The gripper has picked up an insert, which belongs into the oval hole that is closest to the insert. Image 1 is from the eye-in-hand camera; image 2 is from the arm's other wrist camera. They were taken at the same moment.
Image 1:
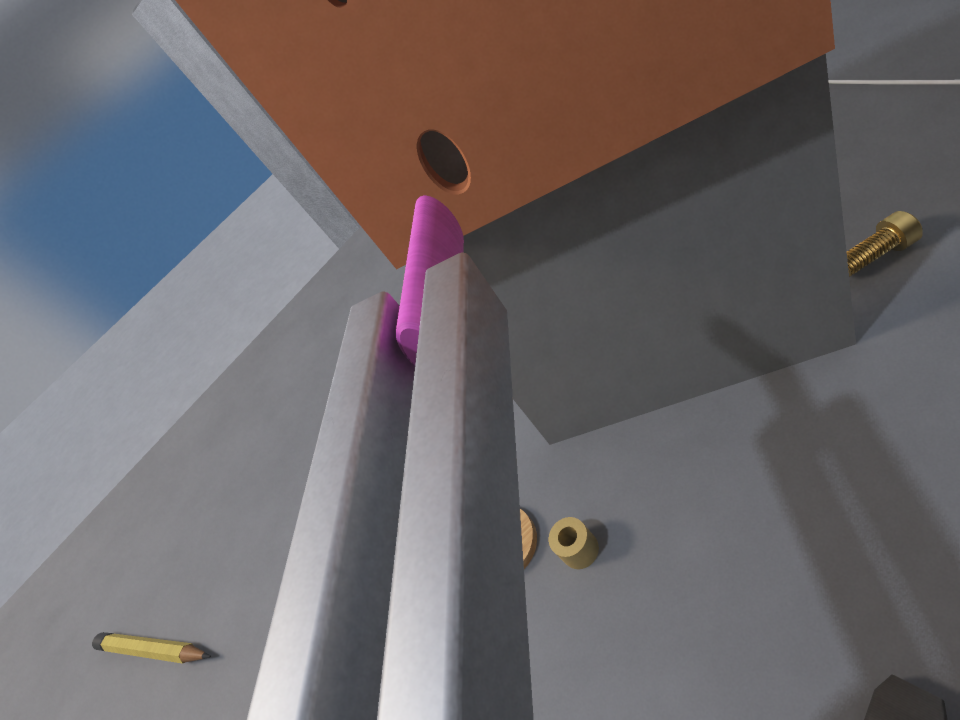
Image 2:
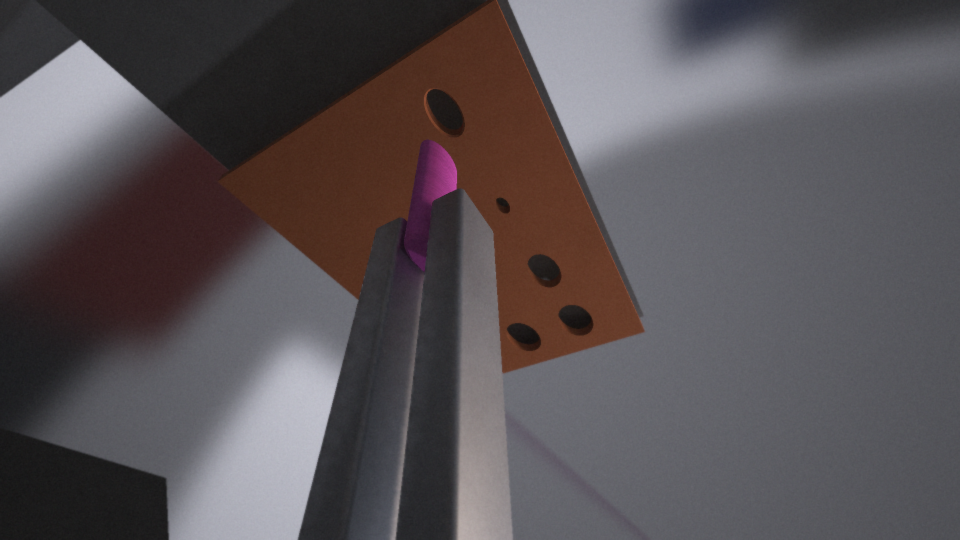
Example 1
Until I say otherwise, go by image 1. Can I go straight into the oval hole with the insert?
Yes. It's lined up and straight, so push it straight in.
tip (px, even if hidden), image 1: (440, 223)
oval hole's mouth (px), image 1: (444, 163)
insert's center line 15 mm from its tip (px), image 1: (437, 259)
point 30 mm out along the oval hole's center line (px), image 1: (439, 219)
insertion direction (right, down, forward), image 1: [-0.01, -0.71, 0.71]
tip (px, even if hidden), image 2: (439, 160)
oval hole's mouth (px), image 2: (444, 113)
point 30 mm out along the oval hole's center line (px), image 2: (440, 155)
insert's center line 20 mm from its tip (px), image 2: (435, 197)
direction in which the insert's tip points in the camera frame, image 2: [-0.01, -0.71, 0.71]
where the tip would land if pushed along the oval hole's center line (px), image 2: (443, 114)
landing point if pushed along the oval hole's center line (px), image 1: (445, 161)
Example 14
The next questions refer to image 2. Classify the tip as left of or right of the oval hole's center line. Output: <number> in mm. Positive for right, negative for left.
0
